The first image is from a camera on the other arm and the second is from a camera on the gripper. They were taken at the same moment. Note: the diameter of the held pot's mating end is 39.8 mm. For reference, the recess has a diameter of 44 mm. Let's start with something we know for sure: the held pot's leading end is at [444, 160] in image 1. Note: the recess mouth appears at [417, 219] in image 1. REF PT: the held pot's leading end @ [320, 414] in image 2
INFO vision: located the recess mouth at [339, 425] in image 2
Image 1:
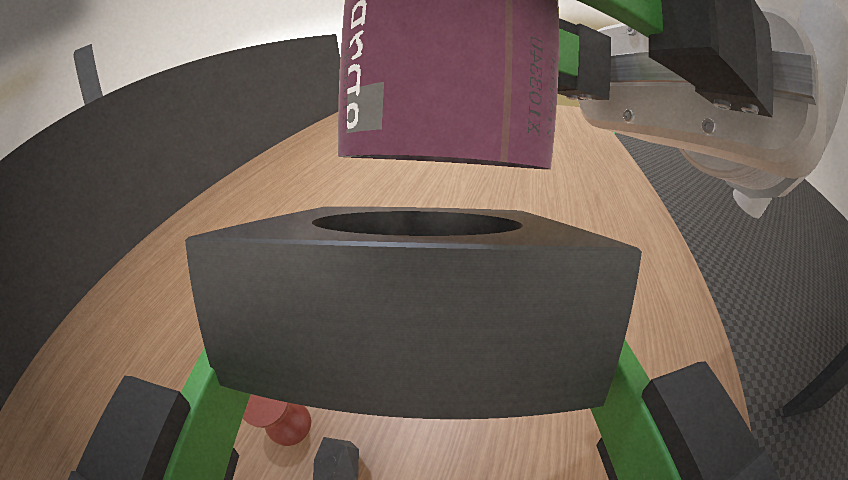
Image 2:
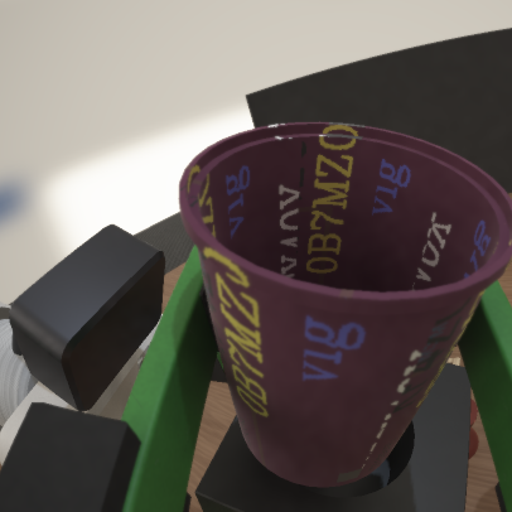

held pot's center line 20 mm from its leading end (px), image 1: [449, 61]
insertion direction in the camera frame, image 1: [-0.02, 0.98, 0.17]
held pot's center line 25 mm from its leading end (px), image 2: [328, 356]
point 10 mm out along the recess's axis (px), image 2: [346, 408]
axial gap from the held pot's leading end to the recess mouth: 12.1 mm
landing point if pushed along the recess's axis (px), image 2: [313, 434]
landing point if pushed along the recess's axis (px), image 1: [443, 223]

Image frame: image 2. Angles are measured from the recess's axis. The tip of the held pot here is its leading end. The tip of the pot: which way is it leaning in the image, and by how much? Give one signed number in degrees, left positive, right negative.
-3.7°

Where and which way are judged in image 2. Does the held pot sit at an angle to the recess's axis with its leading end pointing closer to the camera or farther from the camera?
farther

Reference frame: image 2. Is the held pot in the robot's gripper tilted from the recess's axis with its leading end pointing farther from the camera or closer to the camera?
farther

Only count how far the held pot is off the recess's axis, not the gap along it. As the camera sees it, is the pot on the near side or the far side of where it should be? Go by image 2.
the near side
